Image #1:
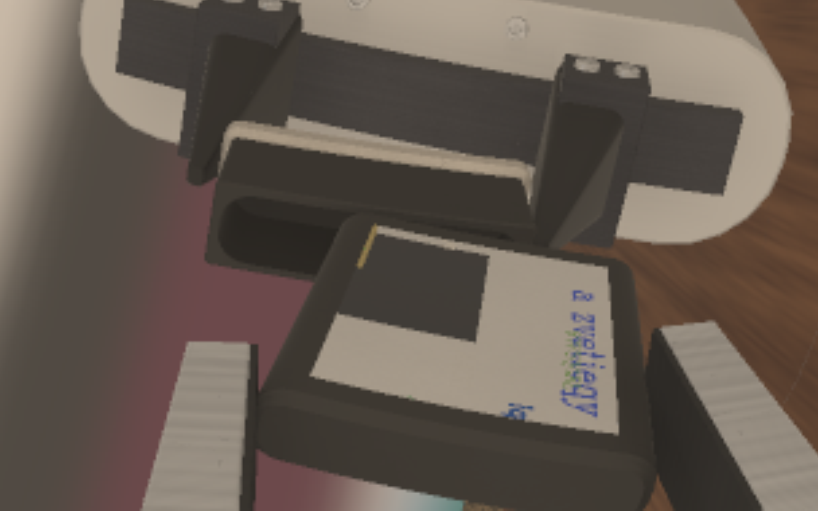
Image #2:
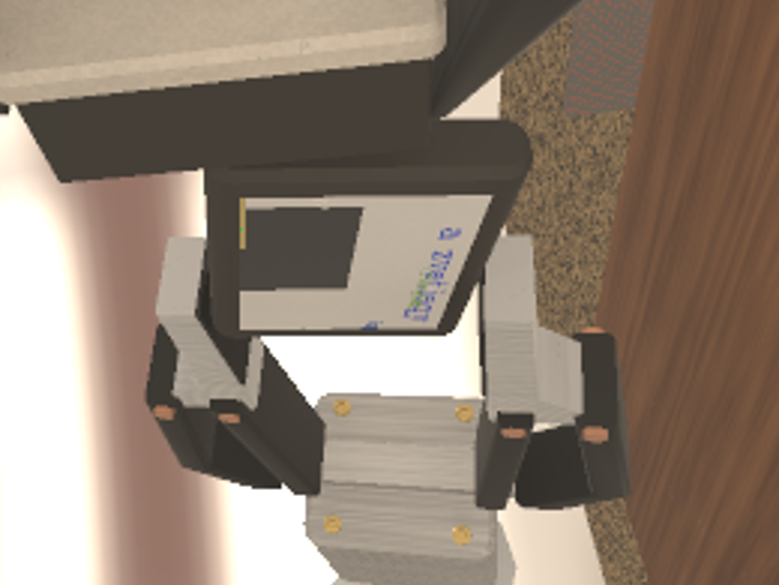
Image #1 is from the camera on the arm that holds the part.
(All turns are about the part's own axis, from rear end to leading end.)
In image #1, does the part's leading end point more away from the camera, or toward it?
Away

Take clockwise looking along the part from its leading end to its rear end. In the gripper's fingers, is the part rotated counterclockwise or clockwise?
Counterclockwise
